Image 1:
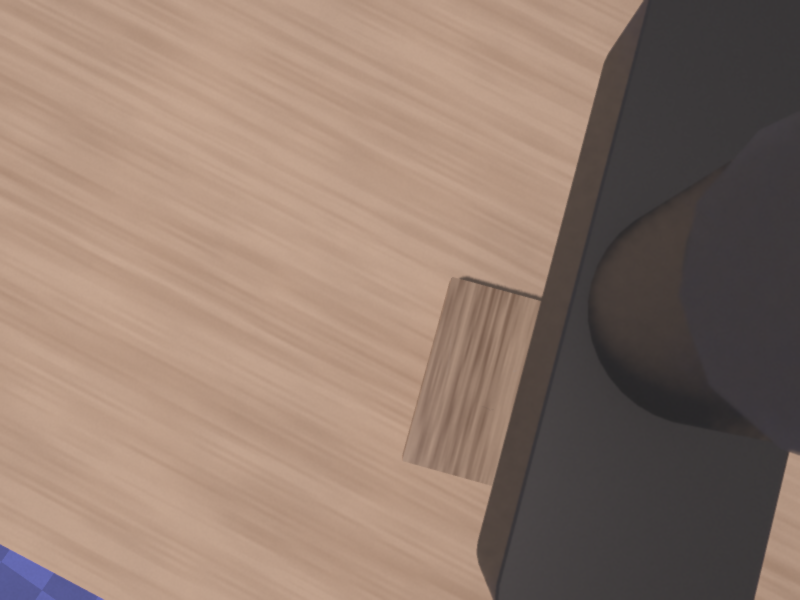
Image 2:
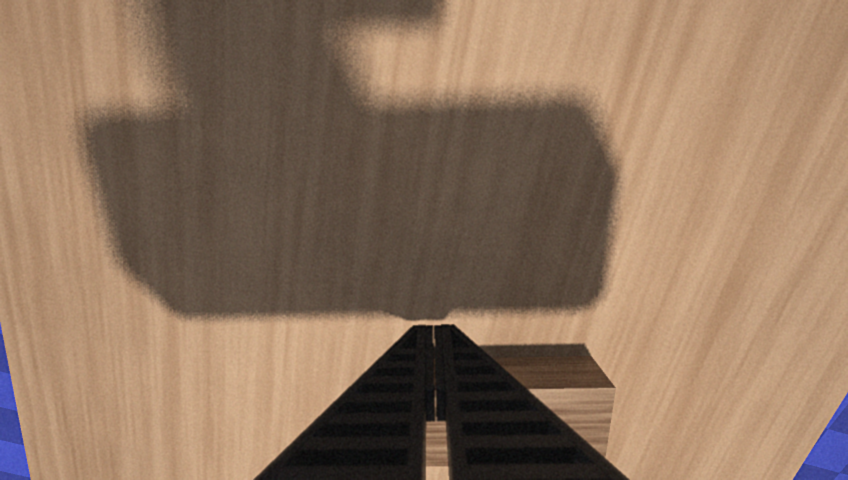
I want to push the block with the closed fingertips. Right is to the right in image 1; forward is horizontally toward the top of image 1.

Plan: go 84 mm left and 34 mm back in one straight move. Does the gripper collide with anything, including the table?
Yes
